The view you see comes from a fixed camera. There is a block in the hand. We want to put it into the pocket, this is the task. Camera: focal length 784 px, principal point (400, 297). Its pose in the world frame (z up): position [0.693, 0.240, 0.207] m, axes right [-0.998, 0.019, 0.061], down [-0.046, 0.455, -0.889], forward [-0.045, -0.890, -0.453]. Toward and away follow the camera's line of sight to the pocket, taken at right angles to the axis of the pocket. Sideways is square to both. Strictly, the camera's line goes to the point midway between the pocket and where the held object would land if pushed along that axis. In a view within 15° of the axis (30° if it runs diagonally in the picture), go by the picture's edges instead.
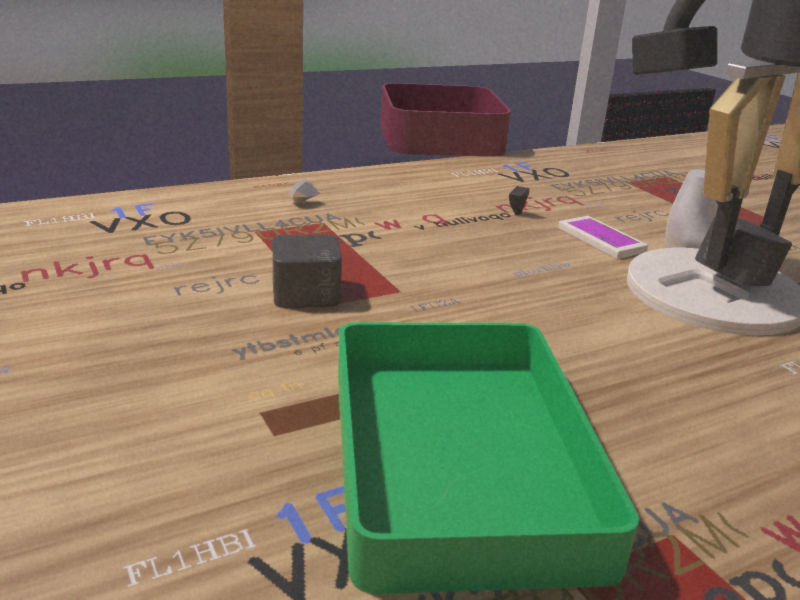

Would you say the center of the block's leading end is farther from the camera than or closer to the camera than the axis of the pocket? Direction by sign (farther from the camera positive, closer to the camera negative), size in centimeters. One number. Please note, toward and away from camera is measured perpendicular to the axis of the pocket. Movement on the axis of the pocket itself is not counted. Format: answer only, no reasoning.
+1.50

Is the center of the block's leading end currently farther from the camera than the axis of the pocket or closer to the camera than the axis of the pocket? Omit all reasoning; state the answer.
Farther

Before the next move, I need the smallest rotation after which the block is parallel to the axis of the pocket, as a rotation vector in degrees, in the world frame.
[-3, 13, 0]

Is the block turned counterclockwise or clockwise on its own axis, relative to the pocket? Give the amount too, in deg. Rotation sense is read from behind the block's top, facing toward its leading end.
4° counterclockwise

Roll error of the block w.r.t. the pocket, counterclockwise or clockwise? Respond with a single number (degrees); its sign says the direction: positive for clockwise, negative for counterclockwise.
-4

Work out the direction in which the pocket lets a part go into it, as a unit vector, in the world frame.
[0.00, 0.00, -1.00]

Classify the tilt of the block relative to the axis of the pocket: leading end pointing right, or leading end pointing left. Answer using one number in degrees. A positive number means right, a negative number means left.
-10

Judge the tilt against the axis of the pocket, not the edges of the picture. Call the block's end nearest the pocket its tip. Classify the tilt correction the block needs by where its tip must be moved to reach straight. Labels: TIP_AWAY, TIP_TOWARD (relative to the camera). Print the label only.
TIP_AWAY

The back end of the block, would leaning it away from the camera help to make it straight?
No

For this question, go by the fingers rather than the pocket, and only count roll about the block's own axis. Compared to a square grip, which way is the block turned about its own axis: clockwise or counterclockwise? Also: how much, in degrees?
1° clockwise

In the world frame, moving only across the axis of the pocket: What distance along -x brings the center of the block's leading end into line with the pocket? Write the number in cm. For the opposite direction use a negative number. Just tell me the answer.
-1.90
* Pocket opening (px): (703, 287)
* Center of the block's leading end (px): (732, 272)
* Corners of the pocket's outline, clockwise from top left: (657, 280), (698, 269), (750, 294), (708, 306)
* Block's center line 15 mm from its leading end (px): (743, 250)
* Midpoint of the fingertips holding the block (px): (739, 257)
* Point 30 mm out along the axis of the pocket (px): (715, 241)
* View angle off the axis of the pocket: 67°
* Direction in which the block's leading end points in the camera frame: [-0.29, 0.88, 0.38]
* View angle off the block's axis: 78°
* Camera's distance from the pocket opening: 51.2 cm
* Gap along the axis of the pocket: 0.76 cm
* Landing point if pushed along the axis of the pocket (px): (729, 283)
